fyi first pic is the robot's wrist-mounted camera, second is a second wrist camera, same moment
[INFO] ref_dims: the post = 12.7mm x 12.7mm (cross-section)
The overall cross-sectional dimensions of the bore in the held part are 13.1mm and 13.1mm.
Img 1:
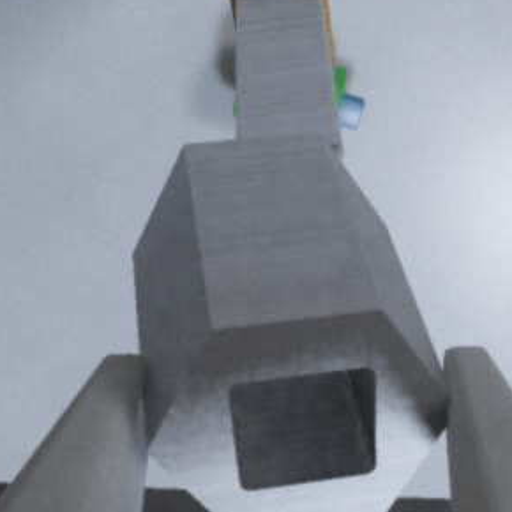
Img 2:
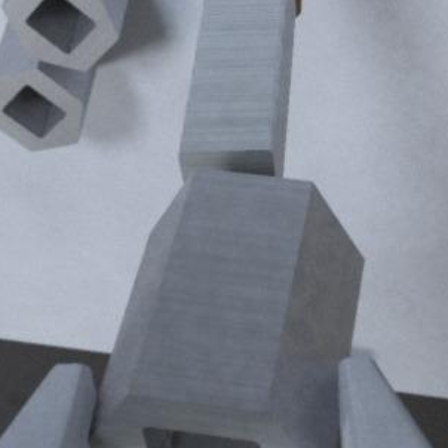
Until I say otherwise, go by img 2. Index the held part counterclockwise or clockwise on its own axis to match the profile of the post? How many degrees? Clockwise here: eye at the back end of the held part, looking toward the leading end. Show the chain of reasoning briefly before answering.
Across its leading end, its midline runs from (156, 232) to (358, 256)
Matched to the post, that would run from (158, 238) to (358, 250)
So it's rolled about 5° clockwise
Final answer: 5° counterclockwise
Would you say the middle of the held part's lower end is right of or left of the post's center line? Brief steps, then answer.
Leading end at (256, 244), post at (230, 187)
Gap along the axis ≈ 9.7 mm
Pushed straight on, it lands at (261, 192)
Its miss has a component of 31.4 px right
Scale that way ≈ 7.32 px/mm
Offset = 31.4 / 7.32 = 4.3 mm
Final answer: Right
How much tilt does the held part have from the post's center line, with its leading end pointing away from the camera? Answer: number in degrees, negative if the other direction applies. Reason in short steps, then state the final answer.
If it were straight, the held part would be seen about 46° from end-on
It's seen about 48° from end-on
Its back end leans 48 - 46 = 2° away from the camera, so its leading end points toward the camera
Final answer: -2
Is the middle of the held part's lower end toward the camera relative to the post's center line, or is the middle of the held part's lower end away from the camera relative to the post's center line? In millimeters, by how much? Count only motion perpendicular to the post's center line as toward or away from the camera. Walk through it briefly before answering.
Img 2: leading end at (256, 244), post at (230, 187)
Img 1: leading end at (261, 237), post at (295, 196)
Let g be the gap along the axis, d the offset away from img 2's camera, and s the offset to the right in img 2
s ≈ 4.3 mm
In img 2 it looks 6.7 mm out along the axis: 0.68 g + 0.73 d - 0.02 s = 6.7
In img 1 it looks 4.3 mm out along the axis: 0.51 g - 0.85 d - 0.11 s = 4.3
Solving: g = 9.7 mm, d = 0.2 mm
Final answer: 0.2 mm away
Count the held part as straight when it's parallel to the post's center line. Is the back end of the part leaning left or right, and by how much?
Left, 6°
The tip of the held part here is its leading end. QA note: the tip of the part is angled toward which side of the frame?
Right
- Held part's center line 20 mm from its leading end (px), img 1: (285, 342)
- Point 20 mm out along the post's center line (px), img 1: (302, 293)
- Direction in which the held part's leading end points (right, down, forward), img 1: [-0.20, -0.65, 0.73]
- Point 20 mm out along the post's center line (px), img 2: (217, 299)
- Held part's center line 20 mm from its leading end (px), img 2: (228, 366)
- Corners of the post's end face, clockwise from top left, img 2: (176, 152), (272, 149), (280, 220), (192, 222)
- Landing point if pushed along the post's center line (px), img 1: (259, 193)
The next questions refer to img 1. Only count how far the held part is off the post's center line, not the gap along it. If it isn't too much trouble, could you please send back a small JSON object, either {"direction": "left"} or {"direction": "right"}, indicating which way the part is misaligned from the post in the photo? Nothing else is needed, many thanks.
{"direction": "left"}
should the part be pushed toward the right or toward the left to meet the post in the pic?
toward the right
